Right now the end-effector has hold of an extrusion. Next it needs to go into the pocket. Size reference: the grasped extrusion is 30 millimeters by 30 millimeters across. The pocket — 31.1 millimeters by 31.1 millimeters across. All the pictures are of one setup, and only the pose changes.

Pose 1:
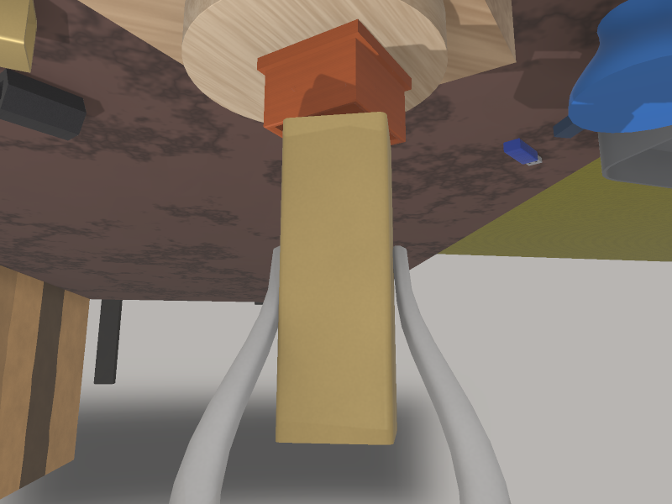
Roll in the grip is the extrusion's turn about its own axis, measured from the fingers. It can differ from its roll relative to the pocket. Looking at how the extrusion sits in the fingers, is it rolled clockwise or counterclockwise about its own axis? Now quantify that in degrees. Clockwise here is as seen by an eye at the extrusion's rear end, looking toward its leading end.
8 degrees counterclockwise

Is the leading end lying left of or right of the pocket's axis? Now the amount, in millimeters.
1.2 mm right

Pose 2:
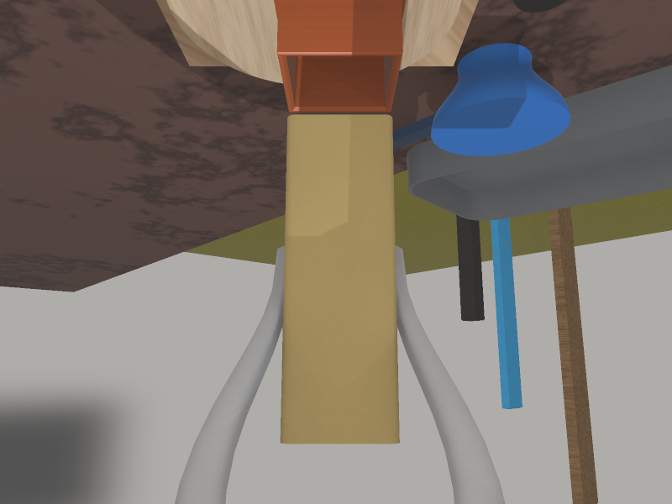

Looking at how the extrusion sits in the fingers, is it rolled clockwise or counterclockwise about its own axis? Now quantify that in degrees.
0 degrees

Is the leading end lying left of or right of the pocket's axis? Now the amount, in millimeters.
0.0 mm

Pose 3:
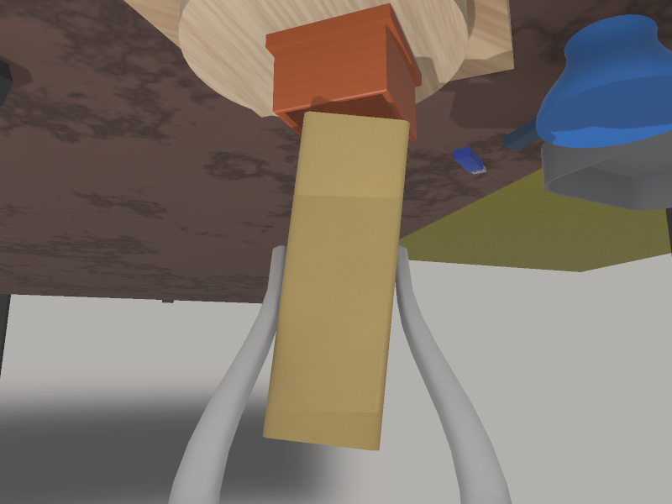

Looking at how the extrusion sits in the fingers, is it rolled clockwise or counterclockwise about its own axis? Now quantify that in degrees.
1 degree counterclockwise

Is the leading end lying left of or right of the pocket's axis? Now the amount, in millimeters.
2.4 mm right

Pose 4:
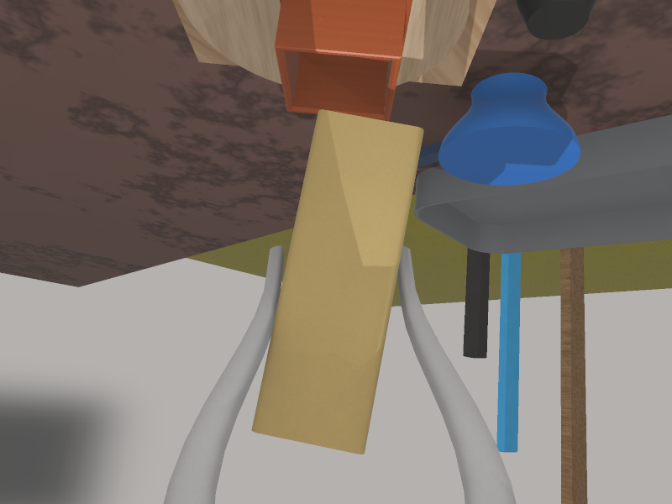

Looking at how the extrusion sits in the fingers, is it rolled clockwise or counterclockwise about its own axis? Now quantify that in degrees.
1 degree counterclockwise

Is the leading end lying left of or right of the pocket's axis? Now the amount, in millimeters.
11.2 mm right

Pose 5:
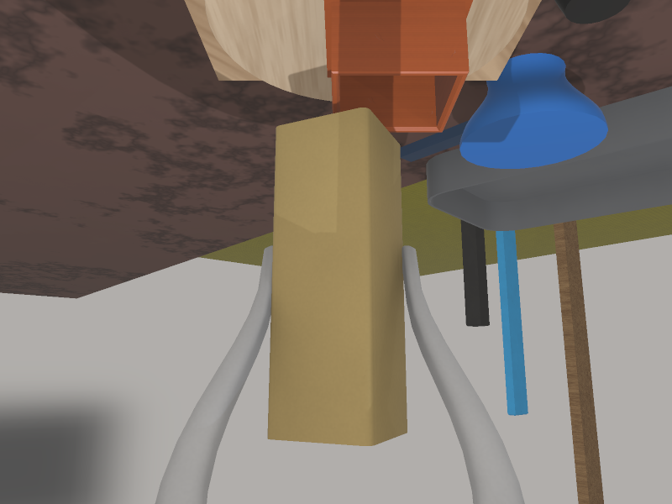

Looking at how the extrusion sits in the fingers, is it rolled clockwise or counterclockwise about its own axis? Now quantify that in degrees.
25 degrees counterclockwise

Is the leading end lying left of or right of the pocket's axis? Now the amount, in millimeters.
16.0 mm left

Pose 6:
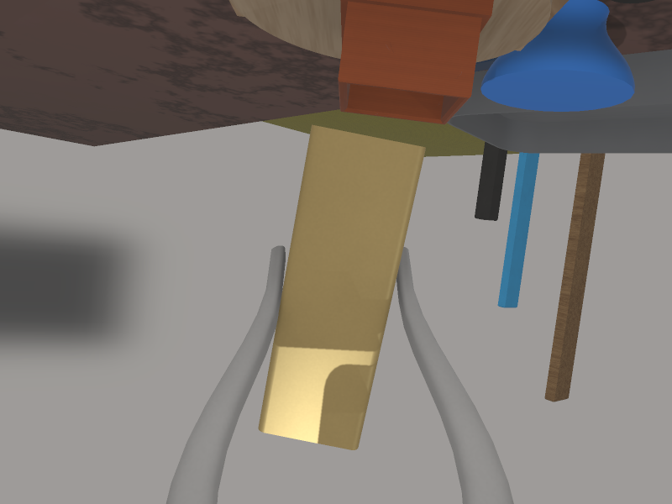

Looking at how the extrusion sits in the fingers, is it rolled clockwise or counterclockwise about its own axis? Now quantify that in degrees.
3 degrees counterclockwise

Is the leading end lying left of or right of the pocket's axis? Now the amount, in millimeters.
7.4 mm left

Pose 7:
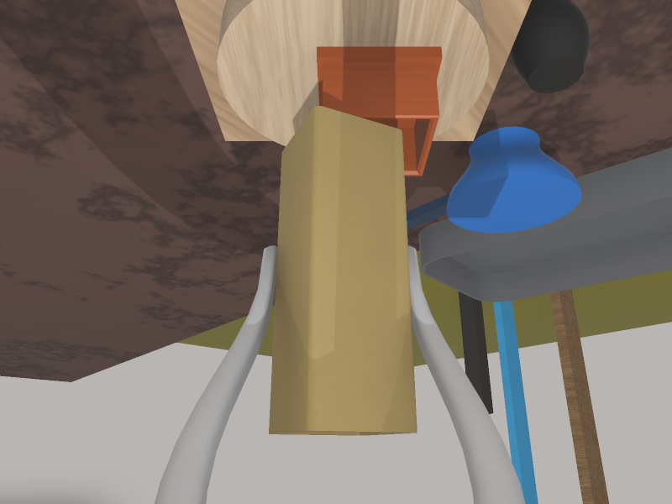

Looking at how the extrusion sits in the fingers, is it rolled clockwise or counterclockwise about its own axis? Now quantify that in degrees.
26 degrees clockwise

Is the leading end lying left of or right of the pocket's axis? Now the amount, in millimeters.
12.1 mm left

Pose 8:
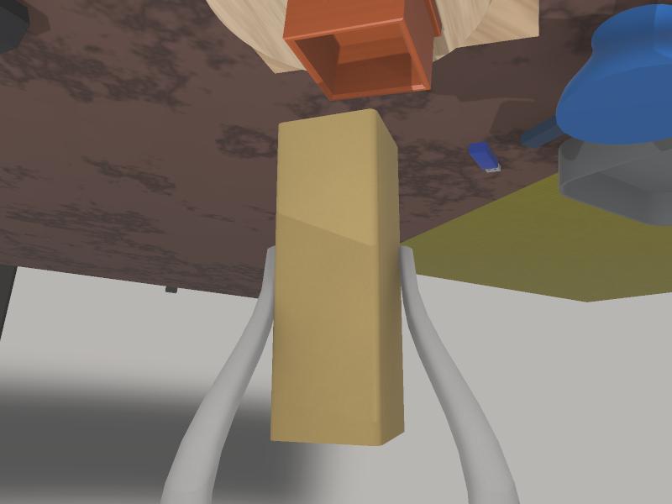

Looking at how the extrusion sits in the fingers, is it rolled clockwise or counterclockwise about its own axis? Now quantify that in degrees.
19 degrees counterclockwise

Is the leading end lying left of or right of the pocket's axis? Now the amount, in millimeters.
4.1 mm left
